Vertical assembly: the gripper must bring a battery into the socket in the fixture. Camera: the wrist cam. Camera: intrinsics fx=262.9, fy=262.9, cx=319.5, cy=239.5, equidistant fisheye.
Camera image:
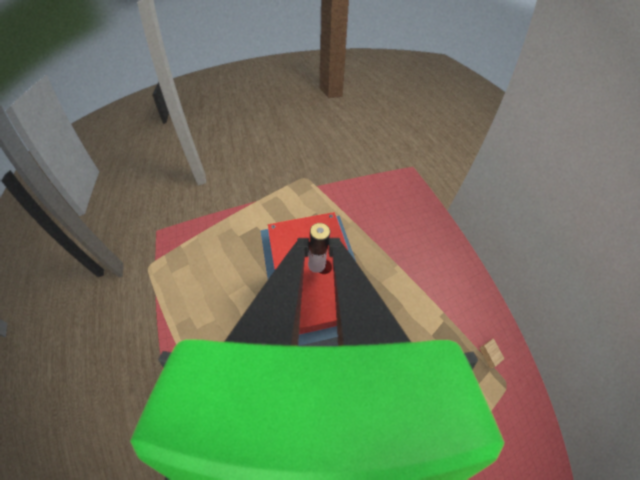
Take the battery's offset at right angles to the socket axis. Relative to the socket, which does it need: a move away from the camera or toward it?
away
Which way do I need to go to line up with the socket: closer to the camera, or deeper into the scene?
Deeper into the scene.
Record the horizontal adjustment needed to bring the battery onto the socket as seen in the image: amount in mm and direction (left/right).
7 mm right
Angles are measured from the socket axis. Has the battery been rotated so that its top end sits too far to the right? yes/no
yes
